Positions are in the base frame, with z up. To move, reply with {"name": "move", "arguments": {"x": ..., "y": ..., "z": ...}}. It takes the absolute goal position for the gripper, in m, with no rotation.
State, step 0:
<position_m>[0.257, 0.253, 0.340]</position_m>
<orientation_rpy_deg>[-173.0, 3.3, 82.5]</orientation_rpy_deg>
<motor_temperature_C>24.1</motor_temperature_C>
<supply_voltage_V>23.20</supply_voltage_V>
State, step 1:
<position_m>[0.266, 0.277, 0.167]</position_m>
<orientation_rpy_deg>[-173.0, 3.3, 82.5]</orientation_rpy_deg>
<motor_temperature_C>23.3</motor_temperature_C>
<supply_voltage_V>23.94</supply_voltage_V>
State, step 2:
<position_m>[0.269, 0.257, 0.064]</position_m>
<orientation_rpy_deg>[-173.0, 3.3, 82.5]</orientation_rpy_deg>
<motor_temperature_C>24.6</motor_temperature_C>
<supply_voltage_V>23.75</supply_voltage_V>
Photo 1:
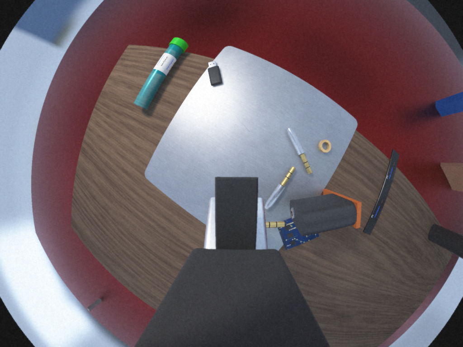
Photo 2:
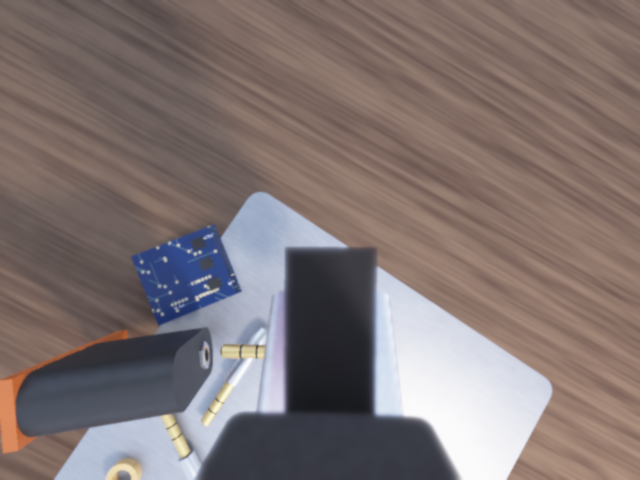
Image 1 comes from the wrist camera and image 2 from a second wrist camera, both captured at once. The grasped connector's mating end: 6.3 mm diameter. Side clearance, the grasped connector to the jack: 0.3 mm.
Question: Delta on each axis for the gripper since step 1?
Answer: [0.003, -0.020, -0.103]
